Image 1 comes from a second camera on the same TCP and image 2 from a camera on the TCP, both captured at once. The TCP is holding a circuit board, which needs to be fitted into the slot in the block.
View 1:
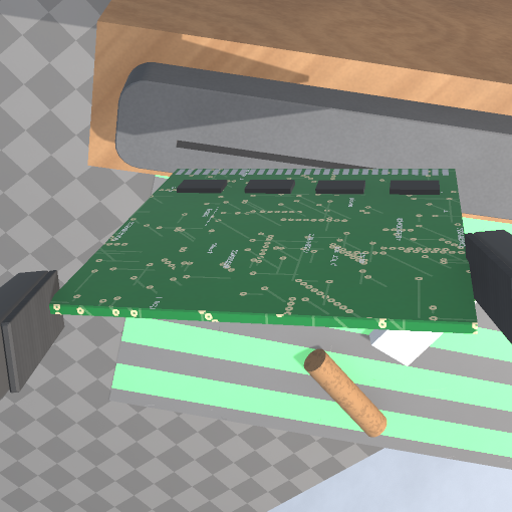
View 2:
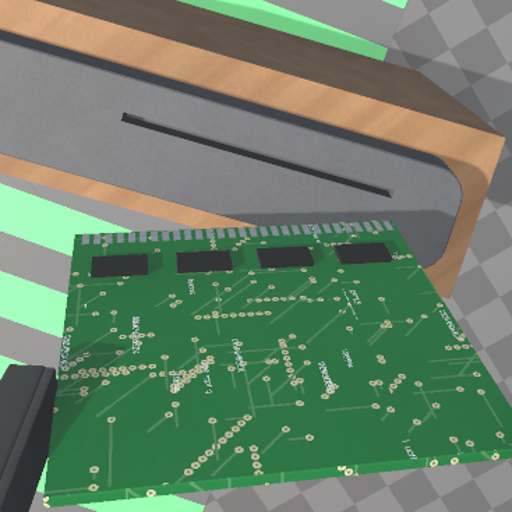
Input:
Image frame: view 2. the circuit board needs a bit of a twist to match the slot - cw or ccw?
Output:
cw
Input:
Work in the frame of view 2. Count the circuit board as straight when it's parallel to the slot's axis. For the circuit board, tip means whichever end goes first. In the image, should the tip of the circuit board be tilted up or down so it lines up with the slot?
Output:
down
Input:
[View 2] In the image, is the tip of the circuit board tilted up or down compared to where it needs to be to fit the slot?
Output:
up
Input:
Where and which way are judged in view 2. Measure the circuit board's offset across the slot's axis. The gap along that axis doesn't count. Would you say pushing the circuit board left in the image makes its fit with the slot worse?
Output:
Yes
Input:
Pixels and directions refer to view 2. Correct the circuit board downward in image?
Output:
No
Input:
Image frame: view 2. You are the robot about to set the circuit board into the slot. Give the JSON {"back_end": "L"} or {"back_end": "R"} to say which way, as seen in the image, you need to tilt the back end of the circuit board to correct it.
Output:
{"back_end": "L"}
